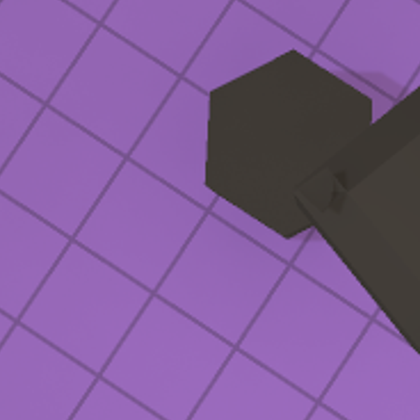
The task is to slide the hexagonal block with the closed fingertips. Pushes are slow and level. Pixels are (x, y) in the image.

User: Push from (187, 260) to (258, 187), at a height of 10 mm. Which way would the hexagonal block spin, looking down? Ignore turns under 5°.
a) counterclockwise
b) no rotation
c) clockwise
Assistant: b
